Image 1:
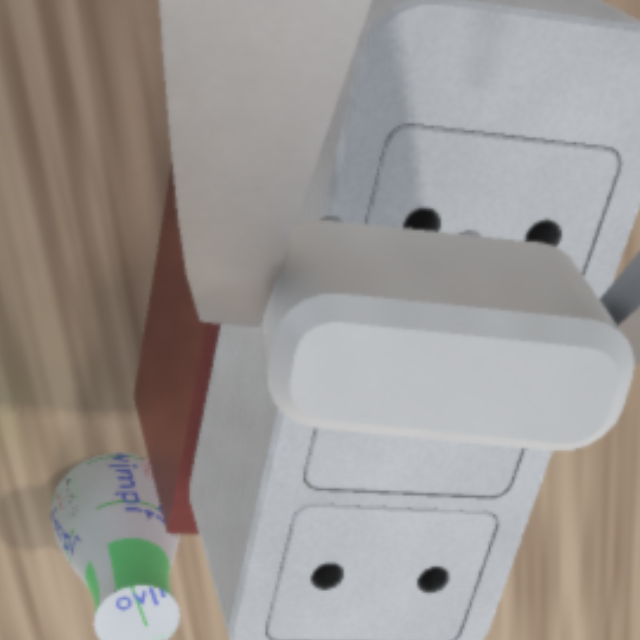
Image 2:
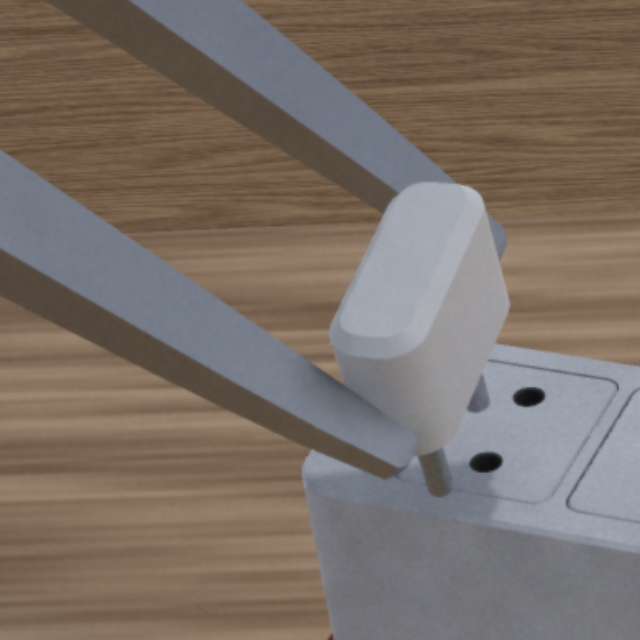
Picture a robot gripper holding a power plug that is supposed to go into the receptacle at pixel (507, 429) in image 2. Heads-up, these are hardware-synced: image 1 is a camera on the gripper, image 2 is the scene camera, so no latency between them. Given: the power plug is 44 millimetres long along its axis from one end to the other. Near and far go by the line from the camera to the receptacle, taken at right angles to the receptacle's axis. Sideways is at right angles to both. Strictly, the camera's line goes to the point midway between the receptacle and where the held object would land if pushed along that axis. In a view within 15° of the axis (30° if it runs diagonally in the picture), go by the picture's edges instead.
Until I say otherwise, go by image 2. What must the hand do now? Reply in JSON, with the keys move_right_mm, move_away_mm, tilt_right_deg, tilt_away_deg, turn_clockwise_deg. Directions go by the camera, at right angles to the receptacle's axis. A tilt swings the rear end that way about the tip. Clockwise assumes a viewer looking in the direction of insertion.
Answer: {"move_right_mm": 8.4, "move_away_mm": 13.4, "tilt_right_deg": 5, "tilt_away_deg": 9, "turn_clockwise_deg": 3}

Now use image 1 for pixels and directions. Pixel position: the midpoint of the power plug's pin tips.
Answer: (399, 236)

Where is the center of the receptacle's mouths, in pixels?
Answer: (483, 232)

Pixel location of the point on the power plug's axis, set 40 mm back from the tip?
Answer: (447, 368)

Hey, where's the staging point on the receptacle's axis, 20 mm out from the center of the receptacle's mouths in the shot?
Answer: (537, 290)

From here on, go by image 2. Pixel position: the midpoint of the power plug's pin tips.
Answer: (460, 446)

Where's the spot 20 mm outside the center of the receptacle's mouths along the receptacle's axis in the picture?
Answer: (494, 334)

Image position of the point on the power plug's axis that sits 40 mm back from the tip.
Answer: (409, 274)

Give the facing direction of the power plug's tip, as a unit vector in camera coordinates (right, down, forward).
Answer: [0.17, 0.66, 0.73]

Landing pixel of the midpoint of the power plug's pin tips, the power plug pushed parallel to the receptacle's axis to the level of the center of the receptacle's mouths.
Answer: (465, 483)

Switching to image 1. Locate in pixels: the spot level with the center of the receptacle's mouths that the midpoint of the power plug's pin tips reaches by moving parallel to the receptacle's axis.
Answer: (382, 214)
